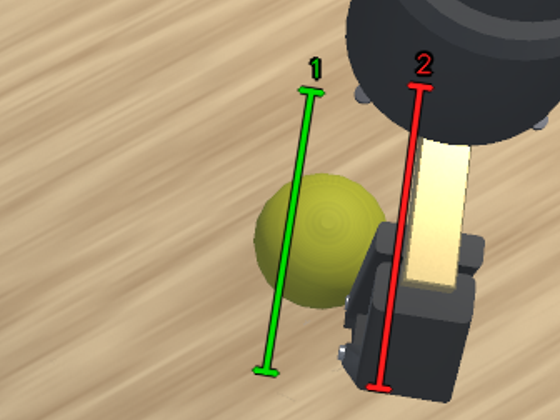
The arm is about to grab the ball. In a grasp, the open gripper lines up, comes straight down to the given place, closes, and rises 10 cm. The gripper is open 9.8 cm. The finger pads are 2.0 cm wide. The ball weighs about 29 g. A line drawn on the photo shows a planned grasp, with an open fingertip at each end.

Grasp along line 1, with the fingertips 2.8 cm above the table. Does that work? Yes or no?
Yes
